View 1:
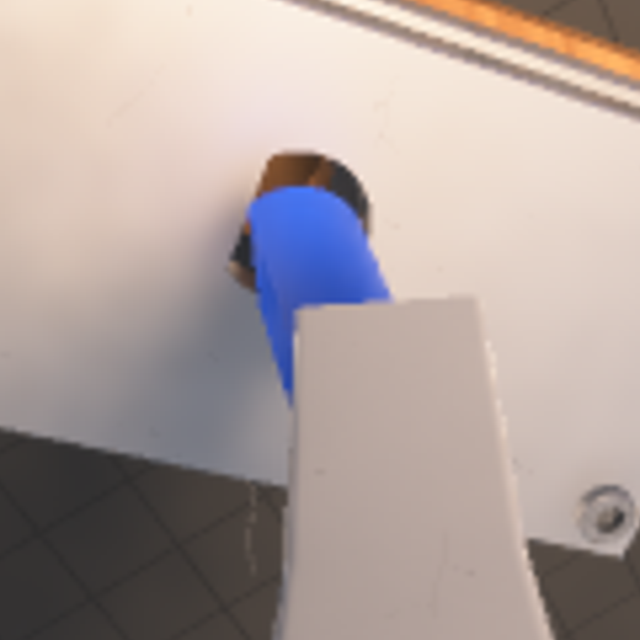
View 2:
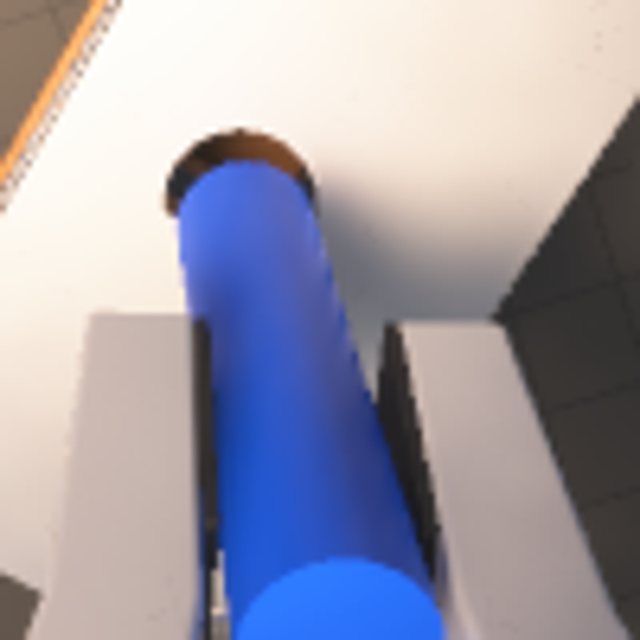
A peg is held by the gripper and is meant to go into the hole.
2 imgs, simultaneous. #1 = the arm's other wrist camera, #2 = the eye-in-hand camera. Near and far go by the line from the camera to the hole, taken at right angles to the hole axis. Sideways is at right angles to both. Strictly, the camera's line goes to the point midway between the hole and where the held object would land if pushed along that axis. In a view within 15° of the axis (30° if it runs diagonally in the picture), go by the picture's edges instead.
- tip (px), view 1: (294, 251)
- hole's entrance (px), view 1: (293, 227)
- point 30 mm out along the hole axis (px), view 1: (376, 382)
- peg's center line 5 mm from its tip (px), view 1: (304, 279)
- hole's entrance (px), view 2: (240, 202)
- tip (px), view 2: (244, 225)
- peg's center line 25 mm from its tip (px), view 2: (272, 347)
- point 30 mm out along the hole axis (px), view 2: (238, 328)
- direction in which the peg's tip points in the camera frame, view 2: [-0.03, -0.31, 0.95]
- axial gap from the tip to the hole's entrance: 4 mm
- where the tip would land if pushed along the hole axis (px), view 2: (244, 210)
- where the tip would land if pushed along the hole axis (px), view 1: (285, 233)
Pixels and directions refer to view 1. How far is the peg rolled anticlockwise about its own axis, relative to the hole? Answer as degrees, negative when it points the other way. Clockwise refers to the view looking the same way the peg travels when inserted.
27
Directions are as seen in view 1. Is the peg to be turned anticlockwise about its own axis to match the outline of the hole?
no
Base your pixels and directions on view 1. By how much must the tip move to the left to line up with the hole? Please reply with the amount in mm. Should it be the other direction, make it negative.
-1
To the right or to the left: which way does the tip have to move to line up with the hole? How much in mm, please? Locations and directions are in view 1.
1 mm right
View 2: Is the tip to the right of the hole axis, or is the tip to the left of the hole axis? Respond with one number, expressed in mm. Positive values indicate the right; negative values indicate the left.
0
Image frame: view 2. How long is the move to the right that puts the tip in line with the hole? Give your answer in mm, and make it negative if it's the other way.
0
